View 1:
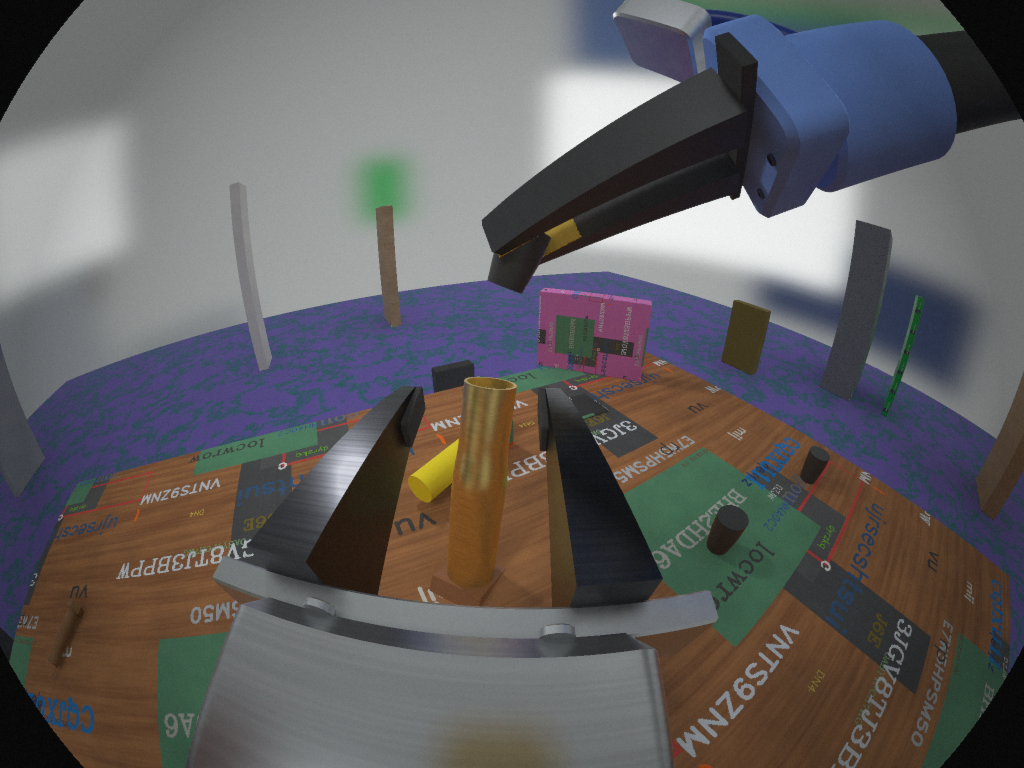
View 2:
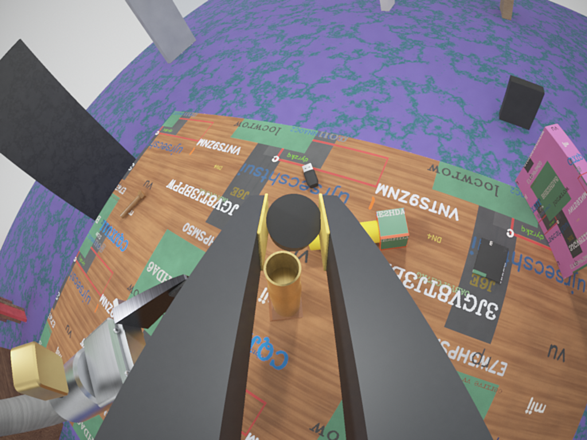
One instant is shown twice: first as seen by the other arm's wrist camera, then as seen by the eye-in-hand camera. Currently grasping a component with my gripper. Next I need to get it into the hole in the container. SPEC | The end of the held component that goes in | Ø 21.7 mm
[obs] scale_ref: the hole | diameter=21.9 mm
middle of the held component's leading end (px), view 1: [504, 286]
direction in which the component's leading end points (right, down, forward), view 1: [-0.37, 0.89, 0.27]

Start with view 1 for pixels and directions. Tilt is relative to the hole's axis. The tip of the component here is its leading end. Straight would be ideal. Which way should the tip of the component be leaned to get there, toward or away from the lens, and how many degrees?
Toward the lens, 5°

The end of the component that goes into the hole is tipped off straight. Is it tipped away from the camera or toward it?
away
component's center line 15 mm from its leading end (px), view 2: [292, 228]
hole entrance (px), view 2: [282, 268]
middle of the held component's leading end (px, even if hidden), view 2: [290, 234]
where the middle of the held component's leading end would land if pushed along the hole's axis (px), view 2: [291, 264]
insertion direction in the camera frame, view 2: [0.00, 0.49, 0.87]
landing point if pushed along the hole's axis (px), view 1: [493, 380]
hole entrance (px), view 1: [490, 382]
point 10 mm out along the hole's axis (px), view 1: [493, 361]
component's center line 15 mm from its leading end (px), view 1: [516, 257]

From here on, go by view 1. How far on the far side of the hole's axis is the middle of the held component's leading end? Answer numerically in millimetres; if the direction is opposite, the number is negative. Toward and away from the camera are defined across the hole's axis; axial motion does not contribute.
6.2
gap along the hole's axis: 44.7 mm
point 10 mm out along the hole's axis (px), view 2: [281, 262]

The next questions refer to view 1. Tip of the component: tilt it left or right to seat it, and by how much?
Right by 14°

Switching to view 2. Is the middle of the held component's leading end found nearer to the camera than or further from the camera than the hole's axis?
further

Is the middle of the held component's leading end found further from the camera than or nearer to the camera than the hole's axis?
further

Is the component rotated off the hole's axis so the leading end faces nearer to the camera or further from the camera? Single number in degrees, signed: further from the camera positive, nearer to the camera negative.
15

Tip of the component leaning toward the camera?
No
